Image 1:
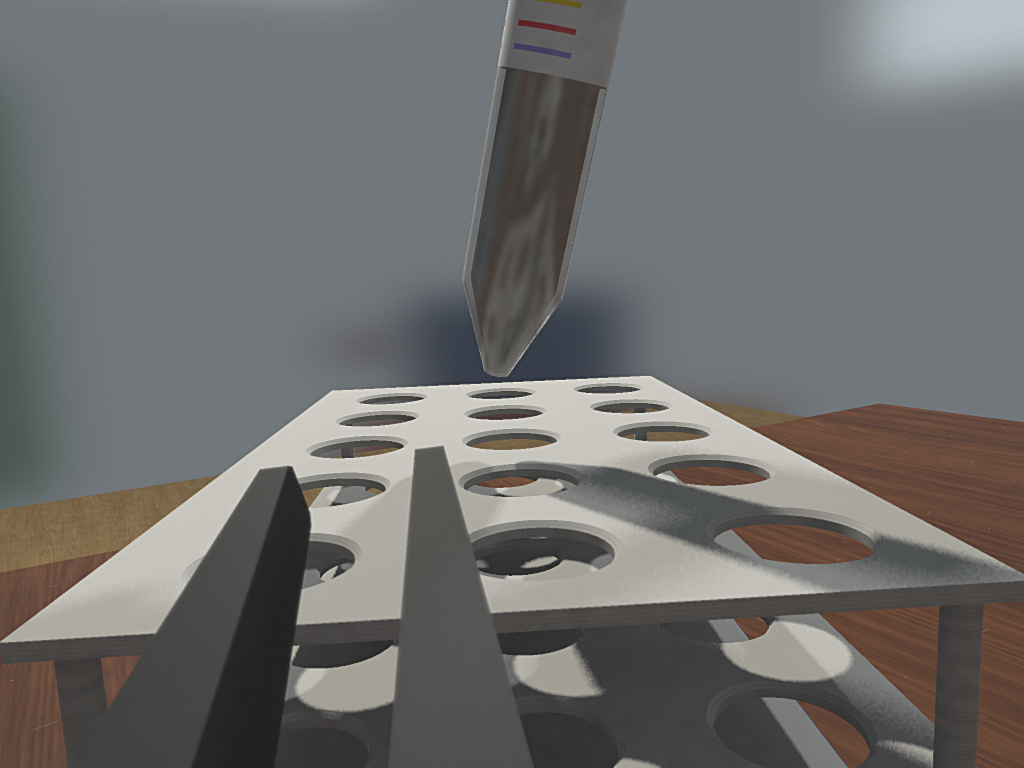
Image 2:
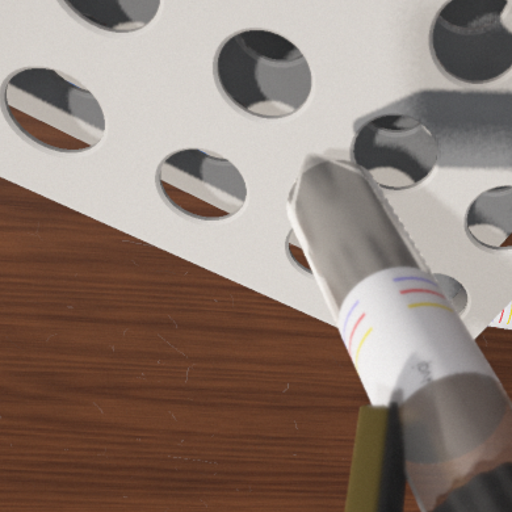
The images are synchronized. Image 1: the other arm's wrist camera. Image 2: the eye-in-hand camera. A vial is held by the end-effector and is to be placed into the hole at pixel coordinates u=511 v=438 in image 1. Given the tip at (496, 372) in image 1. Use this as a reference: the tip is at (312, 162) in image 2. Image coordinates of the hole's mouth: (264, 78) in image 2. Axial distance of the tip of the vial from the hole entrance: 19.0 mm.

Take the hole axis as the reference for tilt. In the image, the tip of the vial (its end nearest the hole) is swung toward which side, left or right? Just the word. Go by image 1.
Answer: left
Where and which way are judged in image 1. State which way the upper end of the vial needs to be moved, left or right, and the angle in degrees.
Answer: Left, 12.8 degrees
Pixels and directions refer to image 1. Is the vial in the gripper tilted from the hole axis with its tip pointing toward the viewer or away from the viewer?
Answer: Away
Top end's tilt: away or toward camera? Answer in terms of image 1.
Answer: toward
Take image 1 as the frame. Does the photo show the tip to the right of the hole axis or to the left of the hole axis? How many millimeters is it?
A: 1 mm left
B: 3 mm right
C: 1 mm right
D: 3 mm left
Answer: D
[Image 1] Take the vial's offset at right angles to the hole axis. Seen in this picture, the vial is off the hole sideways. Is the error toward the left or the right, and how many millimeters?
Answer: Toward the left, 3 mm
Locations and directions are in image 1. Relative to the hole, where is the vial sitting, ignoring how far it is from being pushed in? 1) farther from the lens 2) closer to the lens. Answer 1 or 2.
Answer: 2
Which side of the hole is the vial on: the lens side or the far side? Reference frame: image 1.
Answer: the lens side
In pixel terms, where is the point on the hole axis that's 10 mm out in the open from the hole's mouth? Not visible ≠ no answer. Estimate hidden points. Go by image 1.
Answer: (509, 399)
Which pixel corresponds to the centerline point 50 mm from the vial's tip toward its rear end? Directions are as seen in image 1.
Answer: (540, 145)
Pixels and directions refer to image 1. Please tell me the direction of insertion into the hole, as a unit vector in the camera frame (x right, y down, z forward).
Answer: [0.04, 0.99, 0.14]
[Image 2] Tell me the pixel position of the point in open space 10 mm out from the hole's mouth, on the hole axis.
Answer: (261, 98)
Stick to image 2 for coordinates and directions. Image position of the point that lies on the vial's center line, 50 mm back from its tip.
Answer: (373, 277)
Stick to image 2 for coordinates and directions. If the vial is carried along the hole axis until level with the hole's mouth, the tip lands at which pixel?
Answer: (316, 122)
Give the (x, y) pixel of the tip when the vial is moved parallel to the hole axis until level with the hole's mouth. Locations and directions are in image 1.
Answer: (499, 454)
